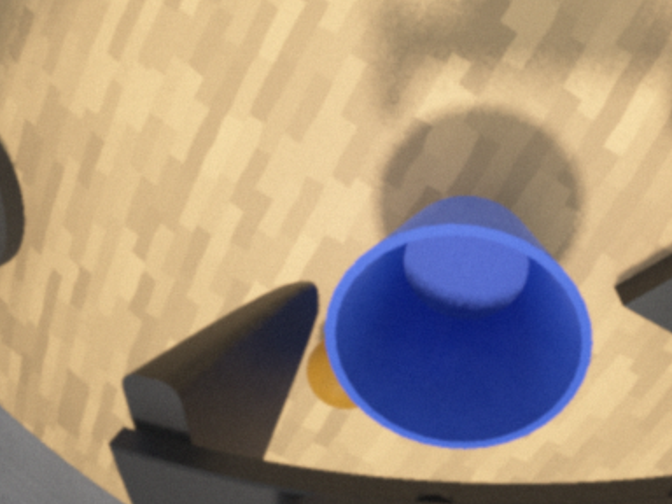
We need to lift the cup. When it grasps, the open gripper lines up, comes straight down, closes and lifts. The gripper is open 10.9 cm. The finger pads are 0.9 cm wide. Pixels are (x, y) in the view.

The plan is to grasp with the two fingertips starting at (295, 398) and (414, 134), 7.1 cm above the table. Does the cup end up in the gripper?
No.
